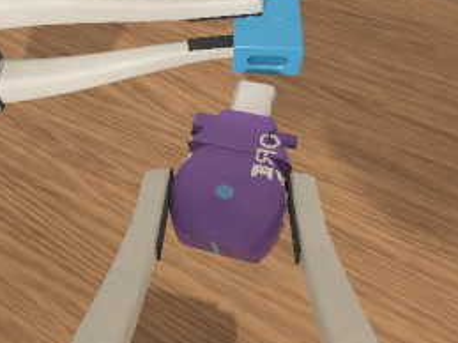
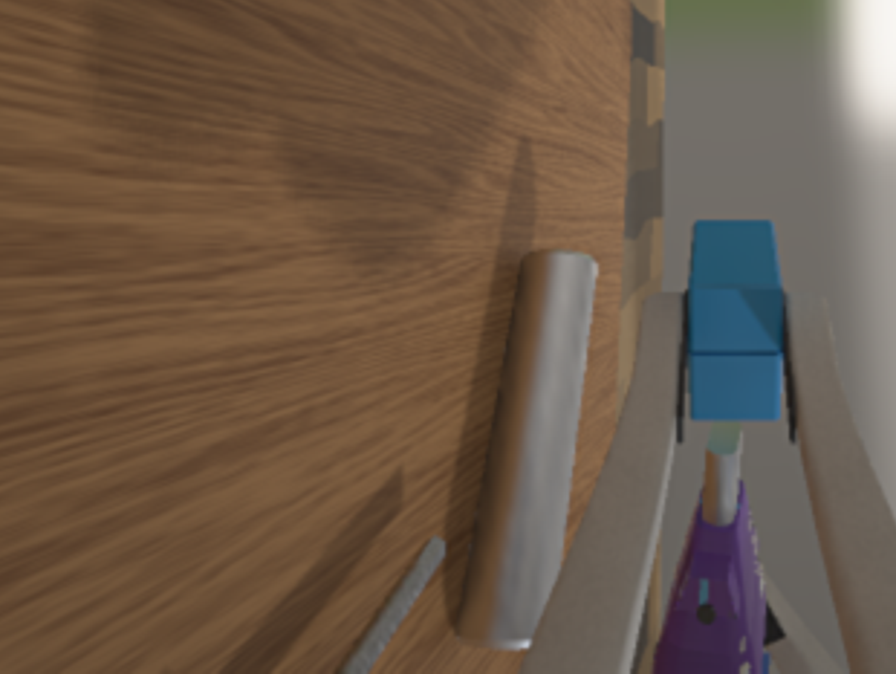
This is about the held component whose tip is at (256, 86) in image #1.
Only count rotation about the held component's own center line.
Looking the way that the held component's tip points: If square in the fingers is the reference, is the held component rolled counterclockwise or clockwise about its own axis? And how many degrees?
Counterclockwise, 6.7 deg
